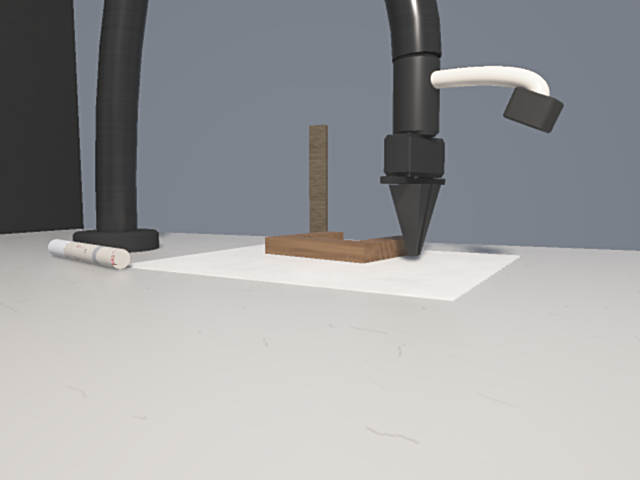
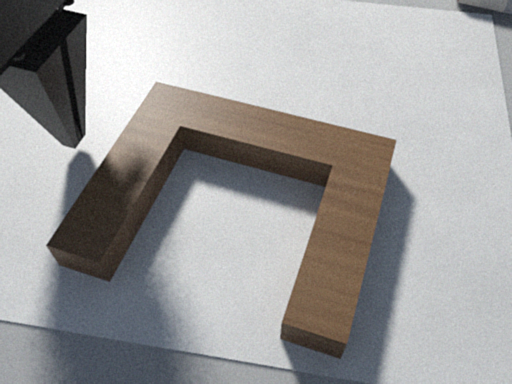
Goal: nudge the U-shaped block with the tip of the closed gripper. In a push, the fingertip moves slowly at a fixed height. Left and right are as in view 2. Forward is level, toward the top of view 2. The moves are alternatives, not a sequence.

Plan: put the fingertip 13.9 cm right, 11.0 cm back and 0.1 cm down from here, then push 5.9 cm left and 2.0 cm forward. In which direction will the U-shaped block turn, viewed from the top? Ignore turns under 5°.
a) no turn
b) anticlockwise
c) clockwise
c

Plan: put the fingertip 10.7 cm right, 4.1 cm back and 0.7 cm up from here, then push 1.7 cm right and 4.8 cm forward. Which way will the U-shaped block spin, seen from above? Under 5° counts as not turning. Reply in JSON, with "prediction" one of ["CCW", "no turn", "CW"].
{"prediction": "CCW"}

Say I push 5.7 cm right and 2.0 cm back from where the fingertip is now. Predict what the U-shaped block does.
It slides along with almost no turn.
